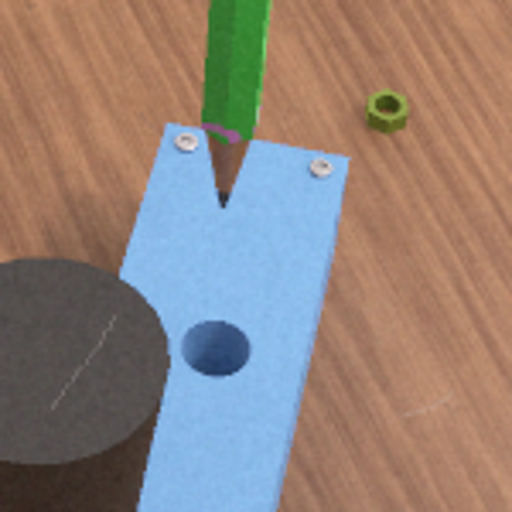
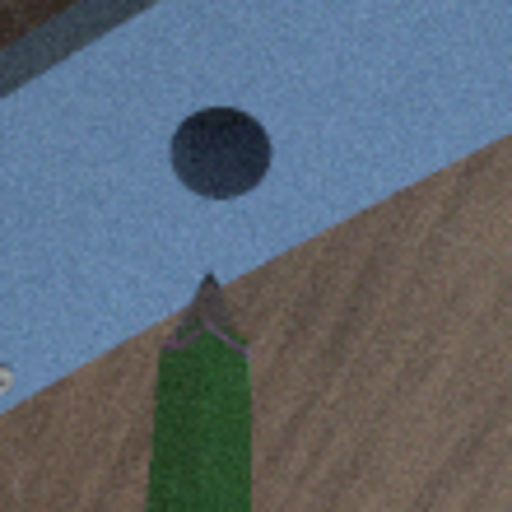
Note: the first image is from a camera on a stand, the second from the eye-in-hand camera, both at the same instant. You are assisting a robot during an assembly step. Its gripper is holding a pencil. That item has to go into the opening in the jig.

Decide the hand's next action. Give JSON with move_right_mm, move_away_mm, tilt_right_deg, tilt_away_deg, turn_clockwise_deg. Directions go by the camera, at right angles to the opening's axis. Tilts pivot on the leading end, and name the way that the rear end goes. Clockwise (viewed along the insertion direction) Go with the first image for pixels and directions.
{"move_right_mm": 1.1, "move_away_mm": 0.0, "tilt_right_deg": 0, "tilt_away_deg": 0, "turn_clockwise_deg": 0}
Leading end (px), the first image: [222, 206]
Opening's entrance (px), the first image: [215, 348]
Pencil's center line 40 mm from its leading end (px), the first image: [236, 48]
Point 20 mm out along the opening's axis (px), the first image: [221, 286]
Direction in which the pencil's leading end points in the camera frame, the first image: [-0.05, 0.63, 0.78]
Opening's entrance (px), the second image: [220, 153]
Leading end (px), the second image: [210, 276]
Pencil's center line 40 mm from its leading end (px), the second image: [202, 449]
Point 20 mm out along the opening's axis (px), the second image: [218, 207]
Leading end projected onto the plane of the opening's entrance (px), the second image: [215, 148]
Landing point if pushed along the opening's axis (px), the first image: [210, 348]
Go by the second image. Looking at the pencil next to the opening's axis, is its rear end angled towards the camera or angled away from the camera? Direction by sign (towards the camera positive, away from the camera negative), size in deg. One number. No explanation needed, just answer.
0
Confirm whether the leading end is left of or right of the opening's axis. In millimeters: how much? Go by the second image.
Left, 0.7 mm
